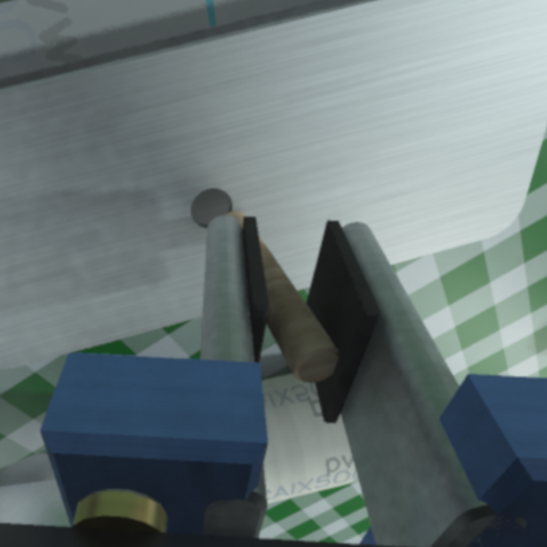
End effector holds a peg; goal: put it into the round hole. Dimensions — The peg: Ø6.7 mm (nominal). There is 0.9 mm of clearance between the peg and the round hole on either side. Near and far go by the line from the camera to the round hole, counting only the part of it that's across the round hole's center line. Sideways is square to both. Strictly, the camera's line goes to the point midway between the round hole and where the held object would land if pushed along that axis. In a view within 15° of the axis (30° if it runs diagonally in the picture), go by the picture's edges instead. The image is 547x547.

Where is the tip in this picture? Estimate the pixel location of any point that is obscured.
(232, 225)

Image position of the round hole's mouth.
(211, 208)

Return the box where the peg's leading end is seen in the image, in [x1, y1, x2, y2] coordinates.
[218, 212, 245, 237]

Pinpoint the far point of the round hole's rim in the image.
(221, 225)

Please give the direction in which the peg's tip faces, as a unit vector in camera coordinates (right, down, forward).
[-0.22, -0.61, 0.76]

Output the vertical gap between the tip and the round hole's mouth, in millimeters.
0.4 mm

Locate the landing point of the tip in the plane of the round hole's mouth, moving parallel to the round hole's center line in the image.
(231, 224)

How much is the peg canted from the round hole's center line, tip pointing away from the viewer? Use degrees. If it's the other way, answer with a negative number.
-4

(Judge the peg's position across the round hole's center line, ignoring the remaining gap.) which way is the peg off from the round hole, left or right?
right

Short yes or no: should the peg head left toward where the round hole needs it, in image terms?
Yes

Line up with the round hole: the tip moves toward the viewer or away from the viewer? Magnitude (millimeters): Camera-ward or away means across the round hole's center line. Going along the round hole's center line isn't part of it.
toward, 5.3 mm
